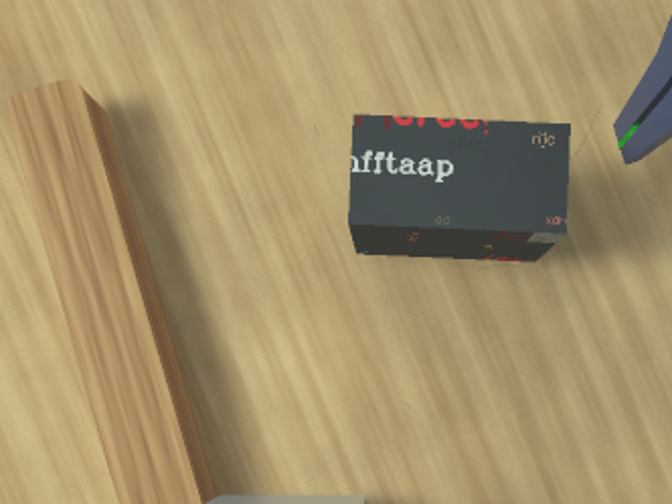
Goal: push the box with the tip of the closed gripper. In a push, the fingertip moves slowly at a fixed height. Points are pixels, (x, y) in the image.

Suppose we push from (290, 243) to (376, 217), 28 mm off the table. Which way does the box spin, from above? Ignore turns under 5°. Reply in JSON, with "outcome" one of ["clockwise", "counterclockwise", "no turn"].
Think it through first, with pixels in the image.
In the image, it goes mostly right.
The center of mass is at (453, 195).
The push's line passes through the center of mass.
Pushing right, through the center of mass, slides it with almost no turn.
Answer: {"outcome": "no turn"}
